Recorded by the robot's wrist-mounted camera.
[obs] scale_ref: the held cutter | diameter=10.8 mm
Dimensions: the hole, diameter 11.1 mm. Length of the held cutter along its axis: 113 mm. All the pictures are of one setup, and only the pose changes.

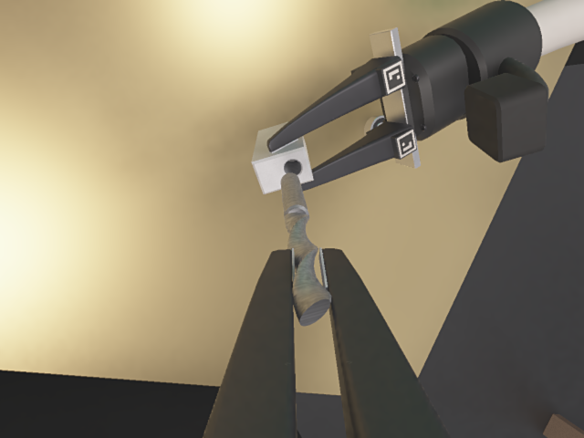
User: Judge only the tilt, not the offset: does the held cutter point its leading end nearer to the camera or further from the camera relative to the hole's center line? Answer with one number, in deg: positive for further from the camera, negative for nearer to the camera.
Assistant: +5

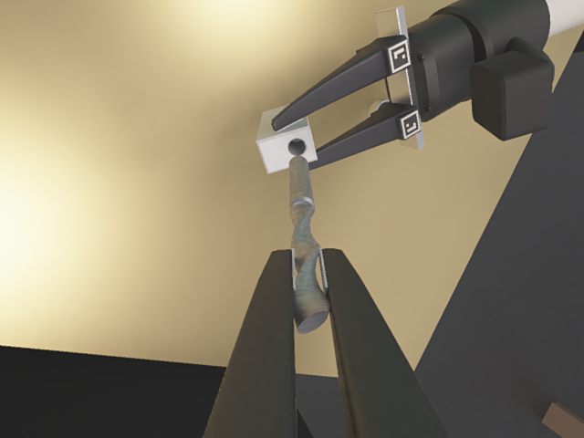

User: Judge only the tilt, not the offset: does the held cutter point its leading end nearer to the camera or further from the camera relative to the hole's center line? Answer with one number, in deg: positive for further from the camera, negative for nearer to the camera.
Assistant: 0
